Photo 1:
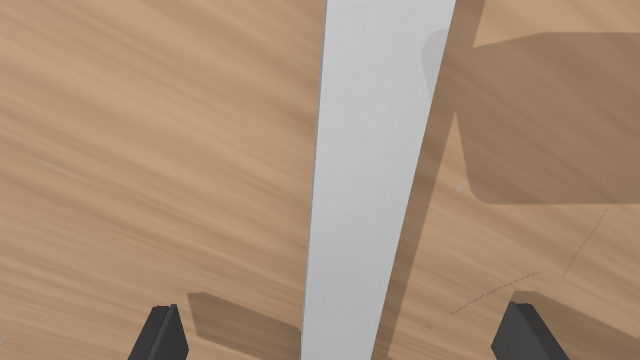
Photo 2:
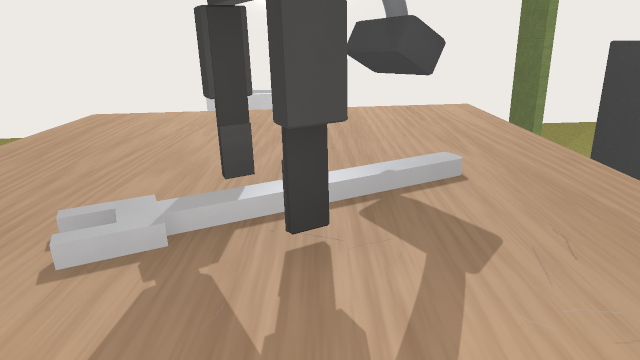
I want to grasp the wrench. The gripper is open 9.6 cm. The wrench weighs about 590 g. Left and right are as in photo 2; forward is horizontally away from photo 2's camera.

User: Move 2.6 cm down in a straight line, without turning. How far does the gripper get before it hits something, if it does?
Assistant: About 0.7 cm
